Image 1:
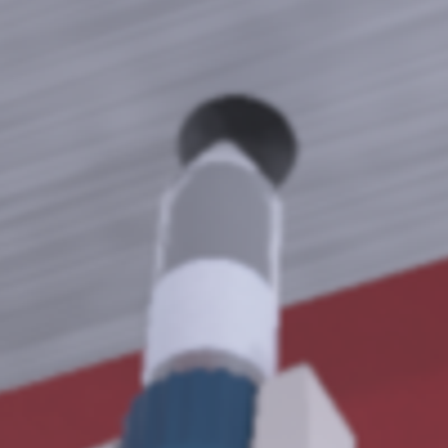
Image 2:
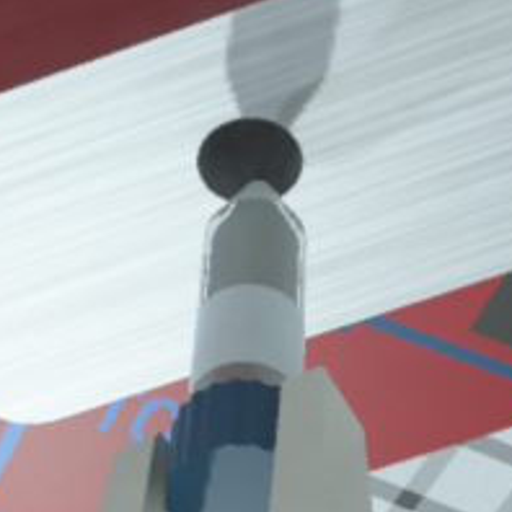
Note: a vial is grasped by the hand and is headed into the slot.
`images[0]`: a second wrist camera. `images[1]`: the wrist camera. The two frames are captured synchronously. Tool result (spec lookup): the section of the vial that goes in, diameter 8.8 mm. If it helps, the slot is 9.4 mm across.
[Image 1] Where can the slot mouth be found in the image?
[237, 147]
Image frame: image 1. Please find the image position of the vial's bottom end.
[224, 154]
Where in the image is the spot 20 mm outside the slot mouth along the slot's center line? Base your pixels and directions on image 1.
[216, 286]
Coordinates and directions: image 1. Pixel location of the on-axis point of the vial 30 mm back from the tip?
[208, 391]
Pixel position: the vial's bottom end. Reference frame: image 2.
[258, 191]
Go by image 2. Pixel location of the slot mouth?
[250, 162]
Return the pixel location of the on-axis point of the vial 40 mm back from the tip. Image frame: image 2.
[240, 482]
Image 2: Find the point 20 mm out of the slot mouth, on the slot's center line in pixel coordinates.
[250, 299]
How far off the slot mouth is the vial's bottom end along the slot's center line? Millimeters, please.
3.0 mm
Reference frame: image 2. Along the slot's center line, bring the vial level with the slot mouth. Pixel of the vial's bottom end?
[258, 172]
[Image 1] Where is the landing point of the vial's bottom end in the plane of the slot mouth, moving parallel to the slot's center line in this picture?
[227, 135]
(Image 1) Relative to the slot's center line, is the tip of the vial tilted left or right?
left
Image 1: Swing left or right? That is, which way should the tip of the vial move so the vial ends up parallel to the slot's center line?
right
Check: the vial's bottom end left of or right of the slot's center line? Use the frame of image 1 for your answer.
left
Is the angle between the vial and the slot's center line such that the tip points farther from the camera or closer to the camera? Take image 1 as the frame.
closer
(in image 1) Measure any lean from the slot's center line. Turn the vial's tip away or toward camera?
away
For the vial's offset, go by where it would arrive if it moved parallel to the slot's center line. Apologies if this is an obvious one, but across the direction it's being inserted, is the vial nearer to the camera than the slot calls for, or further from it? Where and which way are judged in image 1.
nearer
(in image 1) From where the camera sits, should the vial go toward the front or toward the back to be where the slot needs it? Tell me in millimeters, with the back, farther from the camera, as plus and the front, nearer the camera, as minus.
+1.0 mm
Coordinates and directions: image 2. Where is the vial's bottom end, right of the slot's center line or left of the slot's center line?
right
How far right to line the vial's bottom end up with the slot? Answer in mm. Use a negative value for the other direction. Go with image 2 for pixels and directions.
-0.7
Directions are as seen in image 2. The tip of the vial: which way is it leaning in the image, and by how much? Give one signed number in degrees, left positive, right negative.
-2°
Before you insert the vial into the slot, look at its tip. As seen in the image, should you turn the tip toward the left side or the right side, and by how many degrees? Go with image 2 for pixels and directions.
The left side, 2 degrees
